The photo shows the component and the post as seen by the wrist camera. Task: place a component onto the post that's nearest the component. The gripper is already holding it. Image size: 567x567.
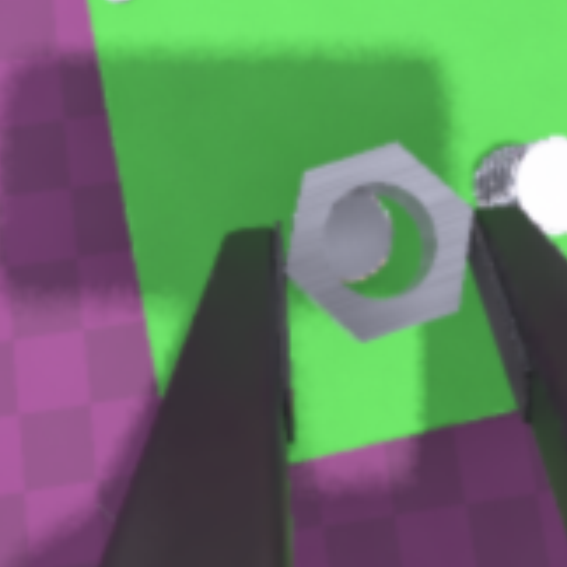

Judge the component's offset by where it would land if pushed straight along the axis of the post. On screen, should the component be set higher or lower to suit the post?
higher

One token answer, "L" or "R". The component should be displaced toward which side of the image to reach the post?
L

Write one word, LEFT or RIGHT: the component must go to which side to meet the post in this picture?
LEFT

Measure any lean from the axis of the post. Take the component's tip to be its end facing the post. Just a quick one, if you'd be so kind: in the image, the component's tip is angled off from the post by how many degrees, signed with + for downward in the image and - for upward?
+6.7°

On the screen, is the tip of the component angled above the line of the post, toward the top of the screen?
No
